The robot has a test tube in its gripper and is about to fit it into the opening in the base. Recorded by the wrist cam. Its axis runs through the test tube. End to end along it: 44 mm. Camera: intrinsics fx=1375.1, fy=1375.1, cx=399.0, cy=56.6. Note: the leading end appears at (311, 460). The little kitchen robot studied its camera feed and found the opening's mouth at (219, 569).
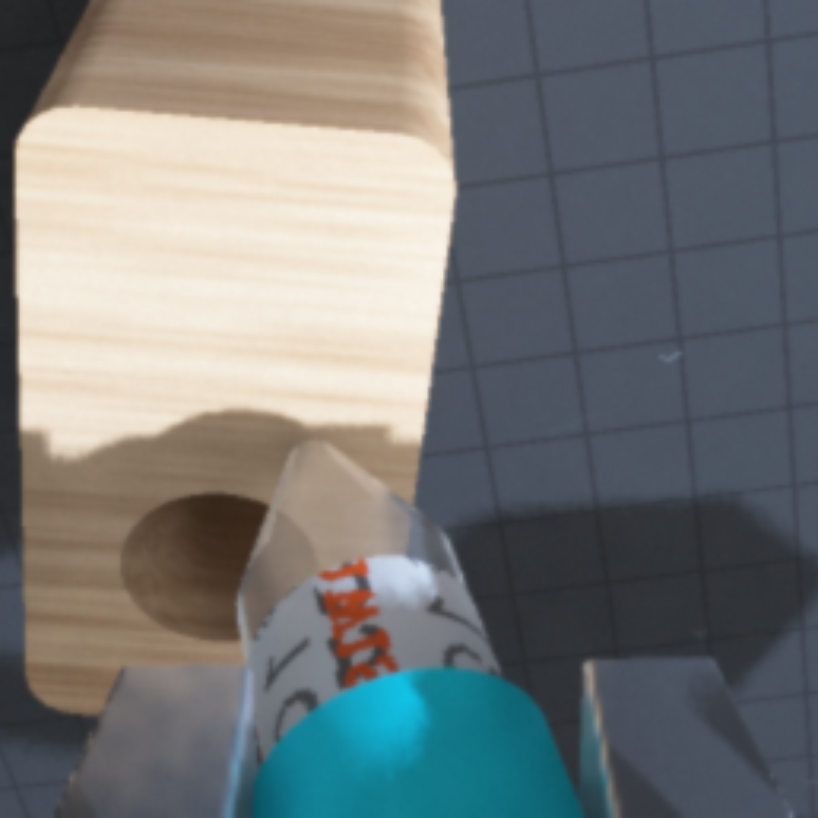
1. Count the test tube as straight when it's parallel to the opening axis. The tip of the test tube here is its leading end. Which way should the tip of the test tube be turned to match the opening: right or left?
Right
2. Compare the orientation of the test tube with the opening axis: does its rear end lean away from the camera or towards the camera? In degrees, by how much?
3° towards
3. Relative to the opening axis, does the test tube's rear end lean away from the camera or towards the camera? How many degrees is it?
3° towards
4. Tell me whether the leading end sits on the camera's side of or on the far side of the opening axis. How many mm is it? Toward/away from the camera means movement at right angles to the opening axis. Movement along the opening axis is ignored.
15.5 mm to the camera's side
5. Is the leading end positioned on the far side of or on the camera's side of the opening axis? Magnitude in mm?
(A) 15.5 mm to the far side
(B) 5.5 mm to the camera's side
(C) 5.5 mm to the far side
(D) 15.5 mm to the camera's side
D
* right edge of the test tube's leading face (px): (335, 458)
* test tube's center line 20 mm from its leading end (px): (360, 633)
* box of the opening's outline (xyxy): [120, 493, 318, 641]
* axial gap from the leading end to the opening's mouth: 1.6 mm
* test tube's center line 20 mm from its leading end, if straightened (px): (297, 643)
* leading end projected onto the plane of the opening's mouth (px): (312, 447)
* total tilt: 14°
